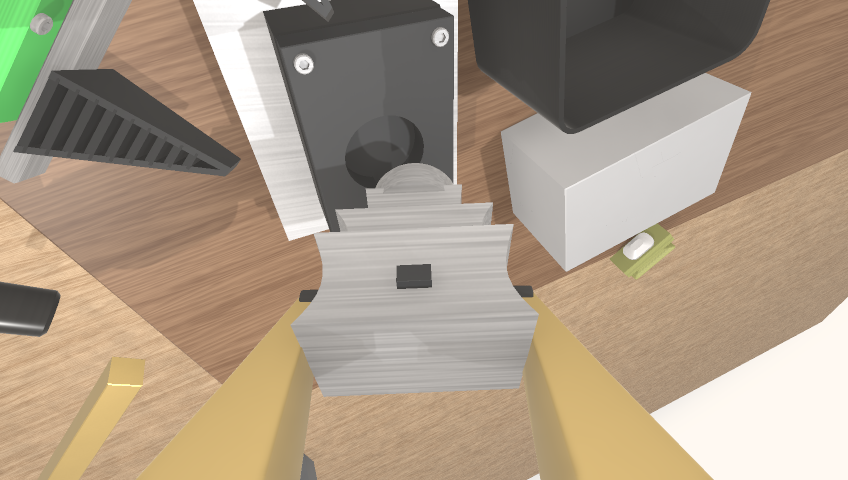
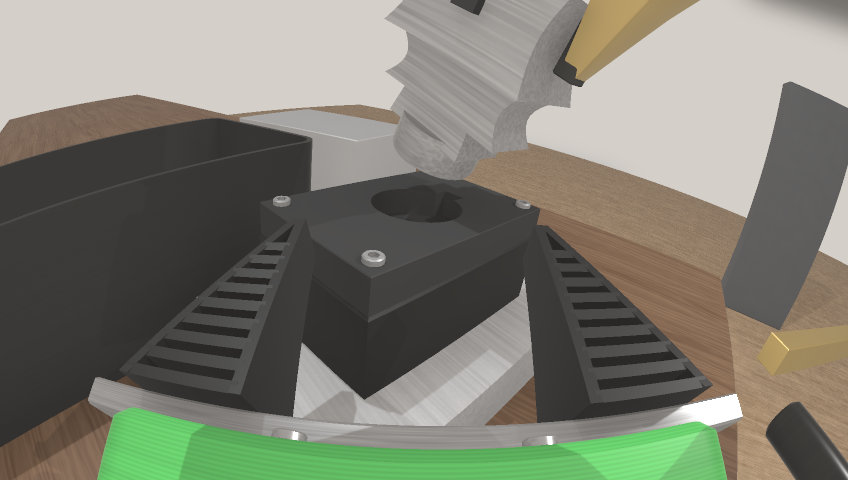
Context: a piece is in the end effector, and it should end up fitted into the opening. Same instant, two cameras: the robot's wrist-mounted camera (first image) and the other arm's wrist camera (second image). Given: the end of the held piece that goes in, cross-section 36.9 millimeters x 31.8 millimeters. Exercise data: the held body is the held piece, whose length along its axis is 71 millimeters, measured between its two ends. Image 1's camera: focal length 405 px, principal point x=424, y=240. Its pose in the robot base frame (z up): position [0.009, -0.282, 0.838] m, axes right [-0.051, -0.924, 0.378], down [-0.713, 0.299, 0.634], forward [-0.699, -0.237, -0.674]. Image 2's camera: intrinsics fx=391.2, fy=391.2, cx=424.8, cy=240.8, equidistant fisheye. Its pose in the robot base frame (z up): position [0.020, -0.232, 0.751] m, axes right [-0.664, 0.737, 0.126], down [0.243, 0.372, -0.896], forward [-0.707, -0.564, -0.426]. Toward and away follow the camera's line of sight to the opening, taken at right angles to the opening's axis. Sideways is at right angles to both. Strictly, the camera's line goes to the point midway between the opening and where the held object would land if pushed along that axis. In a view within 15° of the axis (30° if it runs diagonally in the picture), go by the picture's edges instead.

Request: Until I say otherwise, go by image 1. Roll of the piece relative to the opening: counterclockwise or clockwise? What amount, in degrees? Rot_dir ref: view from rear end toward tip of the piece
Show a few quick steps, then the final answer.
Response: Across its tip, its midline runs from x=376, y=197 to x=453, y=194
Matched to the opening, that would run from x=377, y=198 to x=453, y=193
So it's rolled about 1° clockwise
Final answer: 1° clockwise
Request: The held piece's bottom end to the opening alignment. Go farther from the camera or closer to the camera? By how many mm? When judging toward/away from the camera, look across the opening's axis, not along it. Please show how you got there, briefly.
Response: Image 1: tip at x=415, y=196, opening at x=385, y=154
Image 2: tip at x=432, y=155, opening at x=416, y=204
Let g be the gap along the axis, d the offset away from image 1's camera, and s the offset to the right in image 1
s ≈ 1.0 mm
In image 1 it looks 19.3 mm out along the axis: 0.57 g + 0.82 d = 19.3
In image 2 it looks 18.6 mm out along the axis: 0.94 g + 0.32 d + 0.11 s = 18.6
Solving: g = 15.3 mm, d = 12.9 mm
Final answer: 12.9 mm closer
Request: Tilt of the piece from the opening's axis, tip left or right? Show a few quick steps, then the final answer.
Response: Tip at x=415, y=196
50 mm back along its center line: x=417, y=297
If it were straight, that would be at x=474, y=287
The difference has a component of 53.3 px left
At about 3.28 px/mm, that's 53.3 / 3.28 = 16.2 mm
Its rear end leans asin(16.2 / 50) = 19° that way, so its tip points right
Final answer: right
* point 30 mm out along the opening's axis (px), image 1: x=413, y=197
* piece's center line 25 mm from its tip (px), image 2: x=460, y=95
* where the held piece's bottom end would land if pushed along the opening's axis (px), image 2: x=427, y=194
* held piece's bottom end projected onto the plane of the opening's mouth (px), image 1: x=401, y=175
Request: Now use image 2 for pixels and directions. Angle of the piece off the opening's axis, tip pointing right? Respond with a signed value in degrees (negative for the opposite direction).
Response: -15
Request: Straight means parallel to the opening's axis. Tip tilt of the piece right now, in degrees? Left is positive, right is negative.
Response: +15°
